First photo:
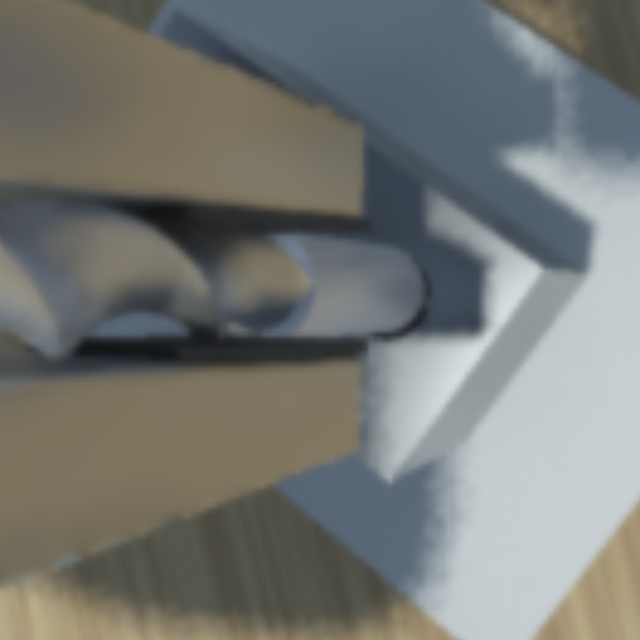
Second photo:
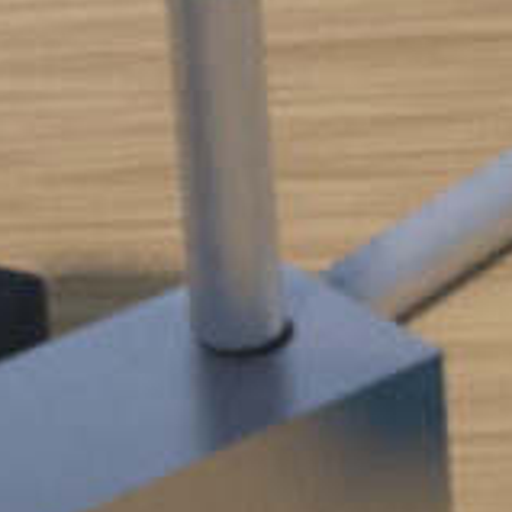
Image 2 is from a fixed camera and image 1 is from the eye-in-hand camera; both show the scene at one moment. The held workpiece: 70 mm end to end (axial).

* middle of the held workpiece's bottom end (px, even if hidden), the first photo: (383, 288)
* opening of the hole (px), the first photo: (386, 295)
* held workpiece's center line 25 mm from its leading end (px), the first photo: (289, 286)
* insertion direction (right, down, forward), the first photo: [0.37, 0.03, 0.93]
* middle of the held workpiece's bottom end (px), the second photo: (238, 332)
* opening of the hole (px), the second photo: (245, 333)
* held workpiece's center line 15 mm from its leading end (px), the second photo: (225, 157)
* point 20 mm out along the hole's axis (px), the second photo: (229, 99)
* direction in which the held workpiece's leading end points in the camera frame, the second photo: [0.07, 0.95, 0.30]
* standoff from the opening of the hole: 0 mm
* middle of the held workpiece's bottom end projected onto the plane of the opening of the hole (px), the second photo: (238, 334)
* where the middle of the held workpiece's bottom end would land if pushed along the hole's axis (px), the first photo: (384, 288)

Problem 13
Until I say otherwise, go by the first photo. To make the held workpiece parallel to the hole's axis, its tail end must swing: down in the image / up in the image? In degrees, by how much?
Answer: down, 0.2°

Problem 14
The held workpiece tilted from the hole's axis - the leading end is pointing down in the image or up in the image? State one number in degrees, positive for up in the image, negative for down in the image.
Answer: -0.2

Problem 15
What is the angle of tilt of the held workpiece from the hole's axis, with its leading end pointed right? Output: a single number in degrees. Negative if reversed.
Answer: +0.1

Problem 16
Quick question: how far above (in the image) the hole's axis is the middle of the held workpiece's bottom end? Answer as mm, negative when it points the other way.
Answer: +1

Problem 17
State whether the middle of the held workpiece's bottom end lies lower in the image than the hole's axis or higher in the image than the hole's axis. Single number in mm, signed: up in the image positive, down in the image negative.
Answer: +1
